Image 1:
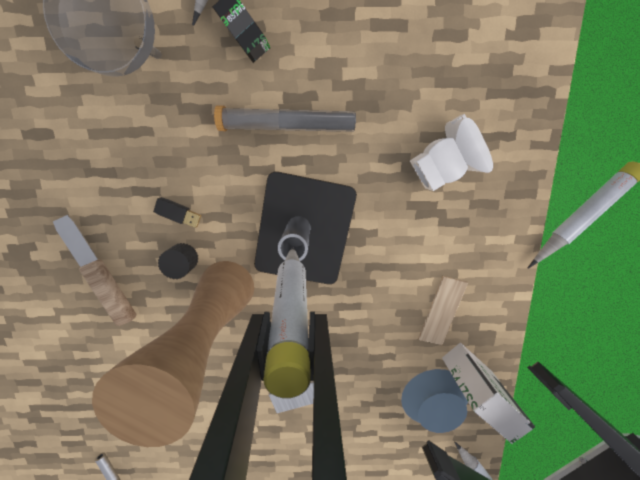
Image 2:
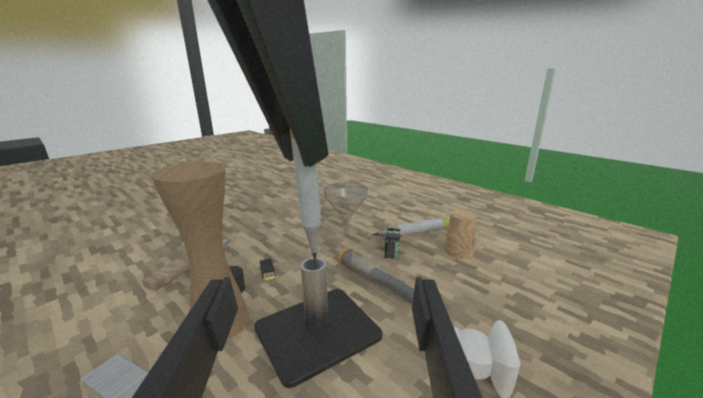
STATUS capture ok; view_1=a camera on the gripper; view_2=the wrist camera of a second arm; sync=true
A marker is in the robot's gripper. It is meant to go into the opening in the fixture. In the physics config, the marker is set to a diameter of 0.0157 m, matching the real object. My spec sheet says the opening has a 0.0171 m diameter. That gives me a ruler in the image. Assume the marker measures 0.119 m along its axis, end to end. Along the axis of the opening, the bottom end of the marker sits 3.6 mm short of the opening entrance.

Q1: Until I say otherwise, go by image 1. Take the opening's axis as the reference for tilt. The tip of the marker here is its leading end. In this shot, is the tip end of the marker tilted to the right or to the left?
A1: It's tilted to the left.
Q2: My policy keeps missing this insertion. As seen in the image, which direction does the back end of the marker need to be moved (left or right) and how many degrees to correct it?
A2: Left, 5 degrees
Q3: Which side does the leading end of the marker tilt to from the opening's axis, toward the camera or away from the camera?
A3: toward
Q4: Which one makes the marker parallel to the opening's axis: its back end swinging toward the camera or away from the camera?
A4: toward
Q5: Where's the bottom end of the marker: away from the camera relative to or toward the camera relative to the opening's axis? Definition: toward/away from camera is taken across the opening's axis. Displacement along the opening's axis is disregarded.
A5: toward
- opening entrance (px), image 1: [292, 248]
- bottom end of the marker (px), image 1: [292, 247]
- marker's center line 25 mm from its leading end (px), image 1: [292, 262]
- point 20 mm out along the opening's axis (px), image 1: [290, 257]
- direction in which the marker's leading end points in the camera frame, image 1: [-0.07, -0.35, 0.93]
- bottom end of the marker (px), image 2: [315, 259]
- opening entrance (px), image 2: [313, 264]
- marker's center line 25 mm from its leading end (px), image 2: [312, 235]
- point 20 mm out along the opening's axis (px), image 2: [312, 243]
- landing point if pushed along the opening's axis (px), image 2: [315, 263]
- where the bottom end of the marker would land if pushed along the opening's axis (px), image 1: [293, 246]
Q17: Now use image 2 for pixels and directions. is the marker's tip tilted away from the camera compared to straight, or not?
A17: yes
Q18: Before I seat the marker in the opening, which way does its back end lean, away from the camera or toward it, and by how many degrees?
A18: Toward the camera, by 6 degrees.
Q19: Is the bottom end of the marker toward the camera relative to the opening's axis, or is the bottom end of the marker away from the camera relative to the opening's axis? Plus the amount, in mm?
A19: 1 mm away
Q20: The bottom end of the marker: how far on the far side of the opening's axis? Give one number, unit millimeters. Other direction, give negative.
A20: 1
